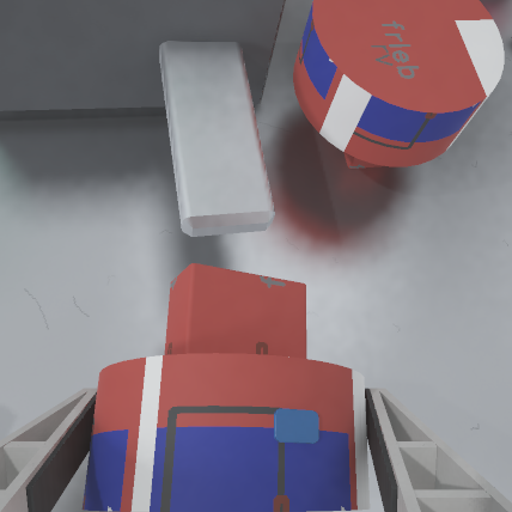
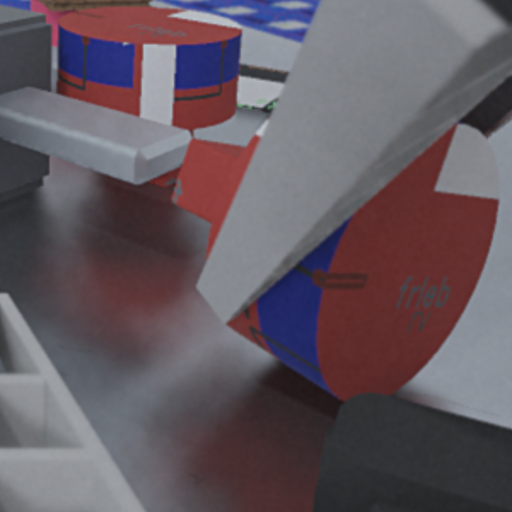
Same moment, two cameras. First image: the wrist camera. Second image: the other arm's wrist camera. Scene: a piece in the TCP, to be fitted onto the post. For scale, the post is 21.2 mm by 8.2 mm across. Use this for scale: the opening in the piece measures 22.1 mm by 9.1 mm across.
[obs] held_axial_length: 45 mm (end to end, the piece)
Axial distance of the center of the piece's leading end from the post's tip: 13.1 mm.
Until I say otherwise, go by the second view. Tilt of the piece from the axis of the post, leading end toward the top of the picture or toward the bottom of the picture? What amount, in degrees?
7 deg up
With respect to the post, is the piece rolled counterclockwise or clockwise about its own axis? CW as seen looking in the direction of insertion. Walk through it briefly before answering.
Across its leading end, its midline runs from [211, 205] to [231, 143]
Matched to the post, that would run from [217, 204] to [224, 144]
So it's rolled about 17° clockwise
Final answer: Clockwise
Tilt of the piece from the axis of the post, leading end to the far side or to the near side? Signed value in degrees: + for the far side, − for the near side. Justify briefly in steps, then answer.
If it were straight, the piece would be seen about 62° from end-on
It's seen about 53° from end-on
Its tail end leans 62 - 53 = 9° to the near side, so its leading end points to the far side
Final answer: 9
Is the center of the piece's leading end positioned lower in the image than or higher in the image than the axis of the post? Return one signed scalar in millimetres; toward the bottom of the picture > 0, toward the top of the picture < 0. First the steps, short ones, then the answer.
Leading end at [221, 174], post at [170, 159]
Gap along the axis ≈ 13.1 mm
Pushed straight on, it lands at [170, 159]
Its miss has a component of 0.2 px toward the bottom of the picture
Scale that way ≈ 4.52 px/mm
Offset = 0.2 / 4.52 = 0.0 mm
Final answer: 0.0
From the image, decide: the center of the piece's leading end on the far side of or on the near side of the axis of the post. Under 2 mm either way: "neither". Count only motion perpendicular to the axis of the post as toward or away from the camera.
neither
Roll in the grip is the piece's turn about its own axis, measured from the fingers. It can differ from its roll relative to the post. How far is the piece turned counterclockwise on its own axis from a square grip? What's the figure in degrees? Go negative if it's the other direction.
-29
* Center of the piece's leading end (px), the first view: [238, 282]
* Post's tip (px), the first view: [230, 229]
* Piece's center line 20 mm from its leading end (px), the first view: [235, 374]
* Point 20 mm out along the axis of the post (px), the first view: [243, 312]
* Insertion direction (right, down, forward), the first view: [-0.19, -0.90, 0.39]
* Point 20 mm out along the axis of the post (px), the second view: [250, 183]
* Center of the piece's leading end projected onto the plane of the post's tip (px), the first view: [230, 229]
